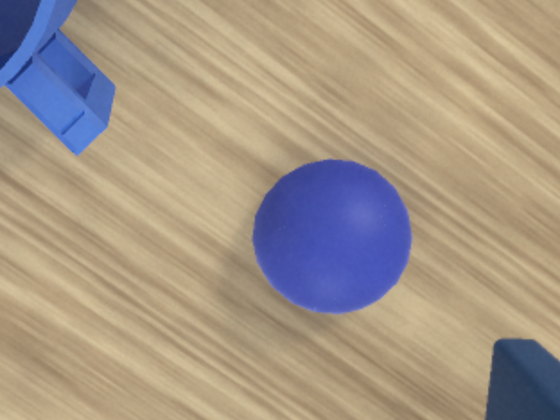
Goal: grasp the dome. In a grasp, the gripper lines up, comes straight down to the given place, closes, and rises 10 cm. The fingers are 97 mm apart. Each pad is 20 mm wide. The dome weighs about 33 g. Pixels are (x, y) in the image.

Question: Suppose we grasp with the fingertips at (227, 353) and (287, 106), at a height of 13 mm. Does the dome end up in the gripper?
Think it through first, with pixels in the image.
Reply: Way in: clear.
The fingers overlap it by 9 mm from their tips.
They only catch its edge, so the first finger pushes it aside.
Answer: No.
